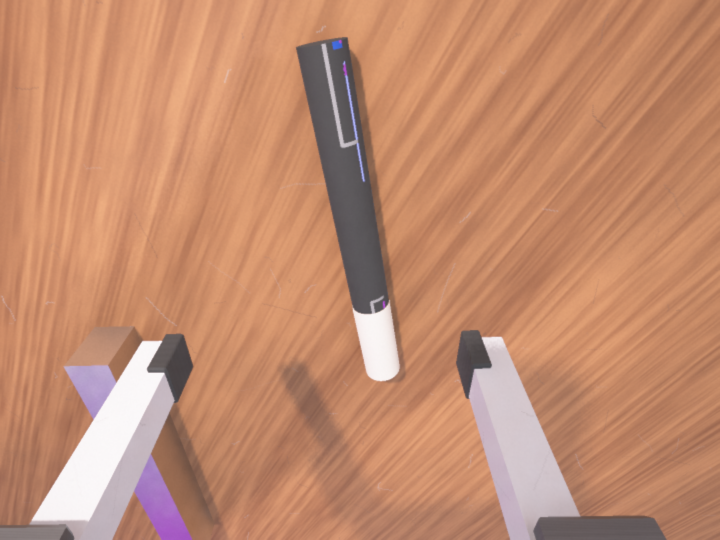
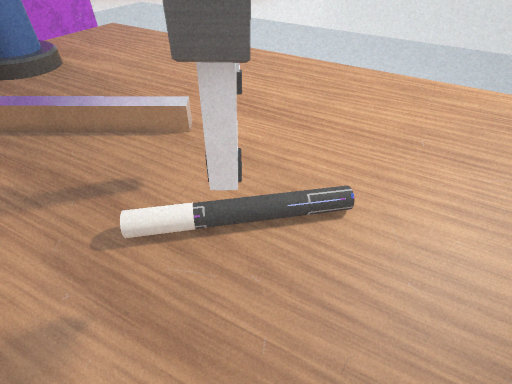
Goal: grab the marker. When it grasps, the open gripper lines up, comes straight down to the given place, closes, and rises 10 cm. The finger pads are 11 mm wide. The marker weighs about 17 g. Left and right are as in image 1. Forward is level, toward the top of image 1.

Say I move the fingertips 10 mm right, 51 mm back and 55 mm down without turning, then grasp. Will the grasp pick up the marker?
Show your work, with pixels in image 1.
Open fingertips: [271, 347] and [440, 345]
Their height above the table: 5 mm
Way in: clear.
The fingers overlap it by 11 mm from their tips.
Width at the pads: 16 mm
Once gripped, the pads press on it head-on.
Weight: about 17 g
Center of mass: [359, 243], 59 mm horizontally from the middle of where it's gripped
The pads can hold that.
Answer: Yes.
